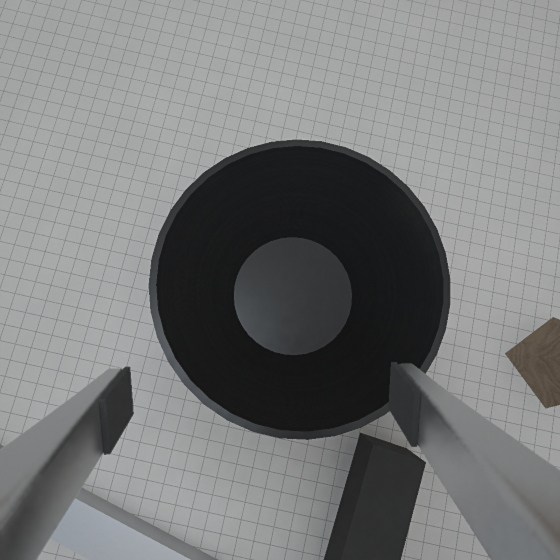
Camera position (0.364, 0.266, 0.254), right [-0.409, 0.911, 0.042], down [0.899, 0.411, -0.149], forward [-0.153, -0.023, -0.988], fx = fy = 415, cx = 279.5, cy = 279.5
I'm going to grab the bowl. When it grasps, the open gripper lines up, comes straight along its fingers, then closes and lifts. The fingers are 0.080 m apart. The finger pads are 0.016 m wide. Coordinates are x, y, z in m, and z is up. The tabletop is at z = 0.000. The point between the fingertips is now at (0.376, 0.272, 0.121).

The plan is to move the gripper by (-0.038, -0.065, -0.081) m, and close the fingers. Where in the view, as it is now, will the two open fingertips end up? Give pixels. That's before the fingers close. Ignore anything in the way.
(101, 252) and (256, 251)

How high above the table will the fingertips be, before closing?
0.041 m

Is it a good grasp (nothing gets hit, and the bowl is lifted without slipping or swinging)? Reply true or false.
false
